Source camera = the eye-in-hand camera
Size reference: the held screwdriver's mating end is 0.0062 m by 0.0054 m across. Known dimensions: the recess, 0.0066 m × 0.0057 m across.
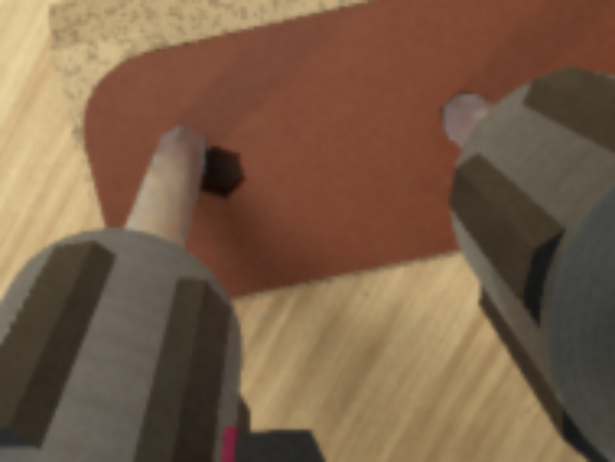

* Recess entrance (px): (219, 172)
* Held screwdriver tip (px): (183, 147)
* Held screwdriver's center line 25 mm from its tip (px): (167, 198)
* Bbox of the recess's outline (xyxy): [195, 147, 243, 196]
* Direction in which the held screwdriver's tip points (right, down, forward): [0.02, -0.45, 0.90]
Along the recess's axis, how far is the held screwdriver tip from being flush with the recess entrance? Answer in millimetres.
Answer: Hard to tell when looking along the axis: probably 0 to 14 mm. A look from the side would help.
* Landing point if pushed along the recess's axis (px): (184, 147)
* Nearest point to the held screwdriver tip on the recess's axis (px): (219, 172)
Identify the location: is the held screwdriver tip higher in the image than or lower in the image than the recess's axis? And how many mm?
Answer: 3.1 mm higher
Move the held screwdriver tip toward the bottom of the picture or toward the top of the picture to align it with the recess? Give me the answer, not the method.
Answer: Down
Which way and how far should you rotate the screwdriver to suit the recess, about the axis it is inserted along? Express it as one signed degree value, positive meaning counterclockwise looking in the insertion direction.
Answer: +10.0°
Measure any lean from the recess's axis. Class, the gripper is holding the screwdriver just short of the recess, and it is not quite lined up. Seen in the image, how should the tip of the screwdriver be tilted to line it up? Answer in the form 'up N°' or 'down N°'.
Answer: down 5.8°
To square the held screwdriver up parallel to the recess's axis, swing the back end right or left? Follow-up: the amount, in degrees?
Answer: 0.7° right
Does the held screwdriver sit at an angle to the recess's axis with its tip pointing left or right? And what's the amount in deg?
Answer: 0.7° right
